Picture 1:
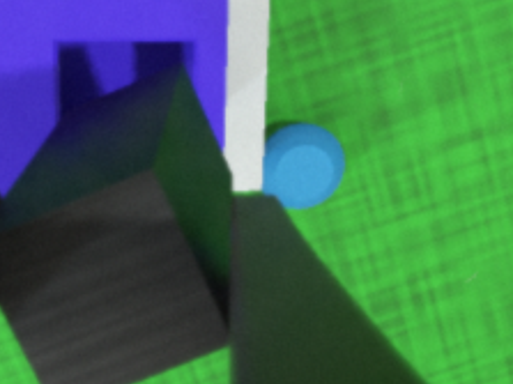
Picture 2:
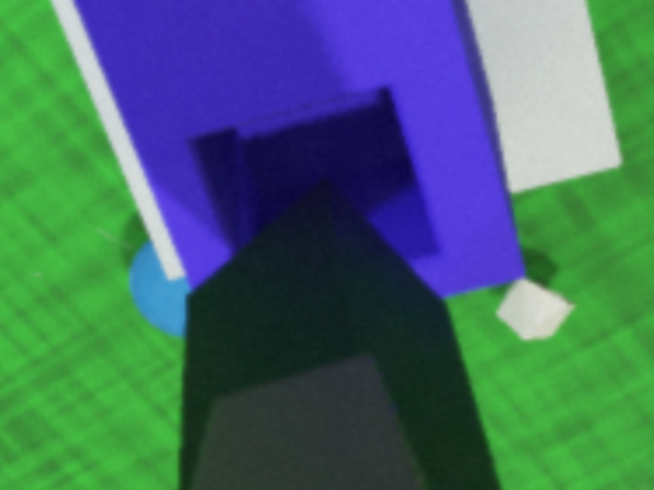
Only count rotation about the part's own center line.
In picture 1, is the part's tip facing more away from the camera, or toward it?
away

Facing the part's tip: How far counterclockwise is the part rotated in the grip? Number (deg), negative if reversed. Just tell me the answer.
-24.5
